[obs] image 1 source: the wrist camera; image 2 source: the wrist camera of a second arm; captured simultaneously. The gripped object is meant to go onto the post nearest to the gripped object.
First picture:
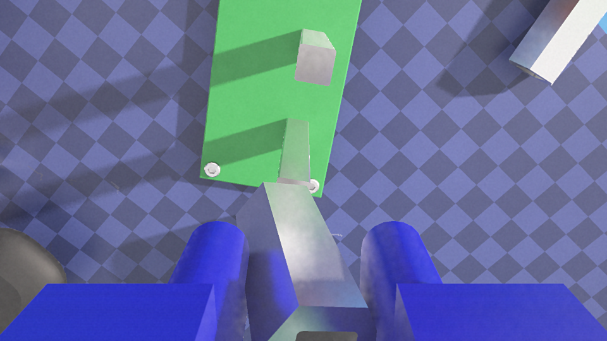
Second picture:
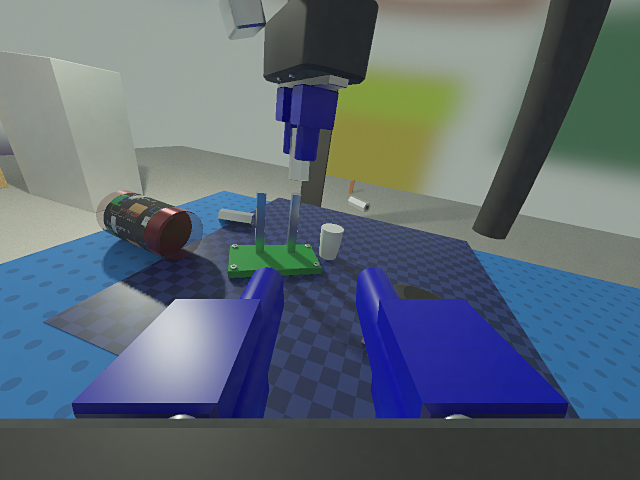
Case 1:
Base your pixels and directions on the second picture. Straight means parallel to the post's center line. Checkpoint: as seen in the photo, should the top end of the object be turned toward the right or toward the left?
right
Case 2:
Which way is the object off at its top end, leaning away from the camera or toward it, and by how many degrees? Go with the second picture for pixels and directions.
Away from the camera, 11°
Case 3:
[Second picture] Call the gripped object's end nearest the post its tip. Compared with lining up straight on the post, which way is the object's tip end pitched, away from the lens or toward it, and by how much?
Toward the lens, 11°
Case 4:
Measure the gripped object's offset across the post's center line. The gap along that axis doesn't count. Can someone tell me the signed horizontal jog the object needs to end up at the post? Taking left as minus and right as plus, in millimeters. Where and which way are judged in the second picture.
-0.8 mm
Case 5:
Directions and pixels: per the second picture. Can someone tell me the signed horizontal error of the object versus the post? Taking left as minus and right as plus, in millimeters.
+0.8 mm
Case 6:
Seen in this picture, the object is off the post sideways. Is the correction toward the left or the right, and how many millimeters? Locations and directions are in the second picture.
Toward the left, 0.8 mm
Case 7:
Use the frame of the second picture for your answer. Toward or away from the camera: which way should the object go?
Away from the camera
